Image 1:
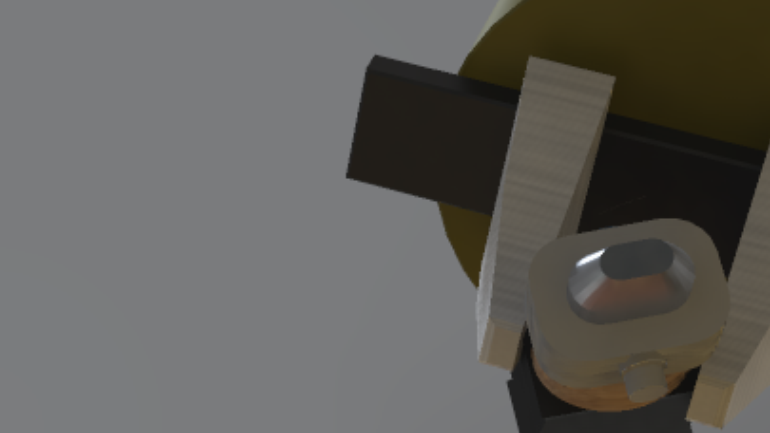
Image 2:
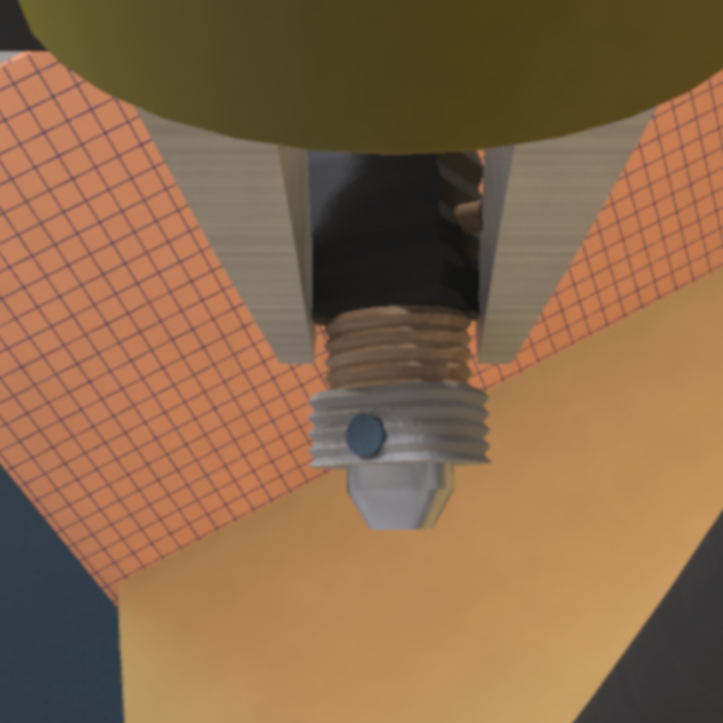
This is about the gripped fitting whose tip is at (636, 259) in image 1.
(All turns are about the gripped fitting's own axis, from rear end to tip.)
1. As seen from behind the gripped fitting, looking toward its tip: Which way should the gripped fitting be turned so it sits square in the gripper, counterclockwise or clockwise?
counterclockwise

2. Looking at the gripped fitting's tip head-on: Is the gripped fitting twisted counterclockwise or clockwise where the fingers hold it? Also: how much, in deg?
counterclockwise, 29.2 deg

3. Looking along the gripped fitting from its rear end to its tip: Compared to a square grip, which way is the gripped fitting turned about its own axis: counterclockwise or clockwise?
clockwise

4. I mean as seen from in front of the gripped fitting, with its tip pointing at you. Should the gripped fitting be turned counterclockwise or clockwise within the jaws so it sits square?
clockwise
